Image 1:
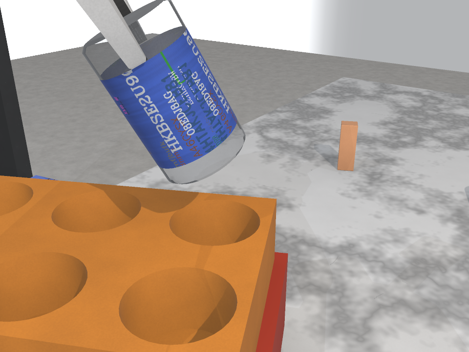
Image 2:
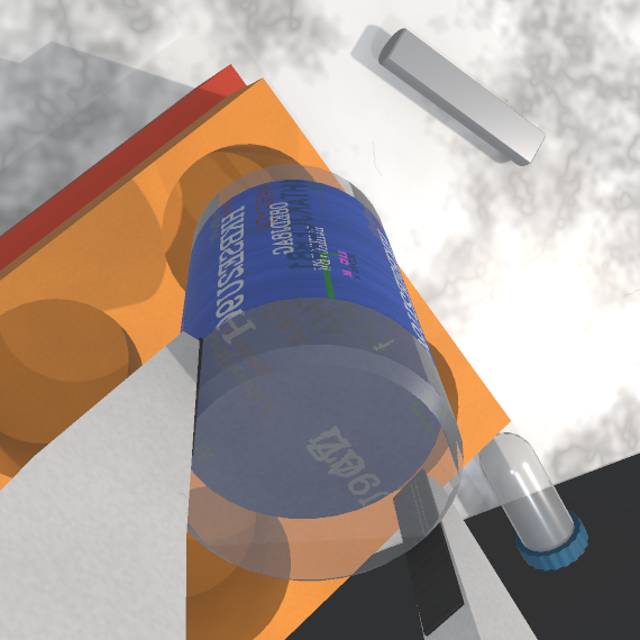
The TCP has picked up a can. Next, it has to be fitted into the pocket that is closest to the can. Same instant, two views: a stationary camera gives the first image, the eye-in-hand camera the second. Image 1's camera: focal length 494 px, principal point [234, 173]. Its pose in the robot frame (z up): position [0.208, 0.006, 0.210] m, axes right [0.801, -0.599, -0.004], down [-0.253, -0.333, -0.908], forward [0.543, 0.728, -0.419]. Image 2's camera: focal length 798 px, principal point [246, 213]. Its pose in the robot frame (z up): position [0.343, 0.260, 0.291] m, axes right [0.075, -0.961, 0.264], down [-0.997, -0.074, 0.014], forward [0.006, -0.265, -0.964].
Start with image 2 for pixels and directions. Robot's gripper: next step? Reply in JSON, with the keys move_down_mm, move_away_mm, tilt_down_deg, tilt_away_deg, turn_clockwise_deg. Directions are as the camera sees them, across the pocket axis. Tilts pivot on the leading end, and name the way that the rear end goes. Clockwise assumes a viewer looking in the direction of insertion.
{"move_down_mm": -3.5, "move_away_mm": 0.0, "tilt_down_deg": -25, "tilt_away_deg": 11, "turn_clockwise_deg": 0}
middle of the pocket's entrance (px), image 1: [214, 220]
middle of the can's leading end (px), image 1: [207, 157]
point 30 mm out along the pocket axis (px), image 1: [213, 170]
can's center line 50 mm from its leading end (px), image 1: [155, 72]
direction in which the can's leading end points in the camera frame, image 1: [0.46, 0.77, 0.44]
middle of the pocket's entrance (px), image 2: [248, 231]
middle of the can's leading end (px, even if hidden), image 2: [288, 251]
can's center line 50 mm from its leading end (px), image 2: [302, 377]
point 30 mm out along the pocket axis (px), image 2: [280, 235]
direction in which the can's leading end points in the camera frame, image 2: [0.00, -0.41, 0.91]
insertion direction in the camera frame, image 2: [-0.26, -0.01, 0.96]
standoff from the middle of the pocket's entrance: 38.0 mm
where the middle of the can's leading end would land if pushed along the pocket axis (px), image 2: [246, 243]
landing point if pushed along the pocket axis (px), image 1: [209, 222]
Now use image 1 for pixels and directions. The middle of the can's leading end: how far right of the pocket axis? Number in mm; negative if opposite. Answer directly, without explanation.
-3.1
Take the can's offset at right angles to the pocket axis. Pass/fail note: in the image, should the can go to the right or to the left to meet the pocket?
To the right
